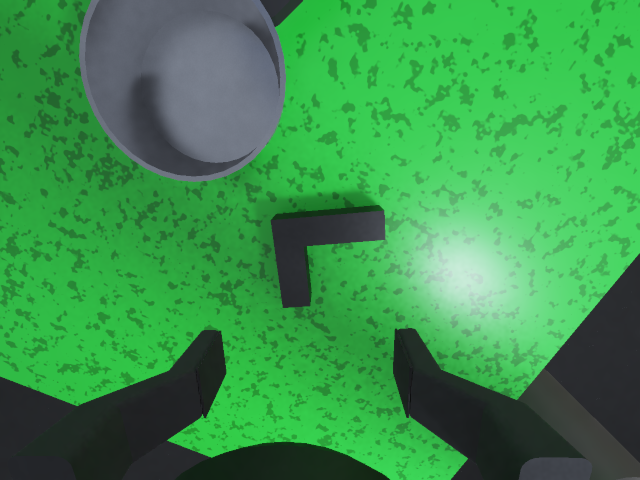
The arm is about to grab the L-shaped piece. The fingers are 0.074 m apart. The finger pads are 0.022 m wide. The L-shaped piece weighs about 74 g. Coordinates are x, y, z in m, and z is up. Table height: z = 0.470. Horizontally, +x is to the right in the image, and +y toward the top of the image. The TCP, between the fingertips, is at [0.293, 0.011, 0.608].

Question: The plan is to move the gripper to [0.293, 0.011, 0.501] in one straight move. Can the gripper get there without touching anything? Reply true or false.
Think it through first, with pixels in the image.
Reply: Path of the gripper's tip: [308, 351] to [316, 265]
Height above the table: 0.138 m to 0.031 m
Nothing is in the way.
Answer: true

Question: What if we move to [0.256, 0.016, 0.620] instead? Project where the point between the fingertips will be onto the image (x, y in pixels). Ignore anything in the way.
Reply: [212, 360]

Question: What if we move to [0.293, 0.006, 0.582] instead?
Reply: [311, 330]

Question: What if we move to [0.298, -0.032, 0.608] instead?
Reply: [319, 430]

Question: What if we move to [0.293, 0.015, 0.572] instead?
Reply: [312, 304]
